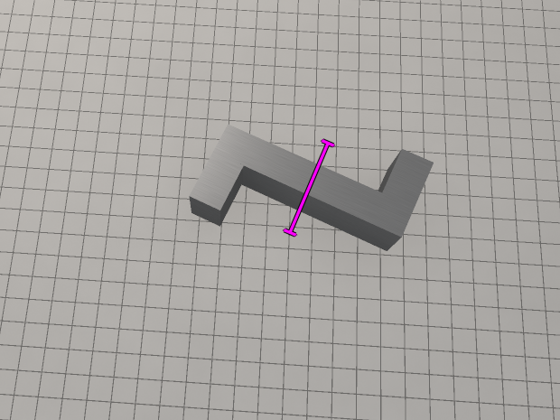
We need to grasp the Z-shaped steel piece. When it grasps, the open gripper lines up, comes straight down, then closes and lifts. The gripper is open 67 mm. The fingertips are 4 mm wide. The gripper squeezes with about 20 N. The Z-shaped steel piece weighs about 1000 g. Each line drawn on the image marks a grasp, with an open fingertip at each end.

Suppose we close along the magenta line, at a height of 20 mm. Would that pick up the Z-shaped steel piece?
Yes
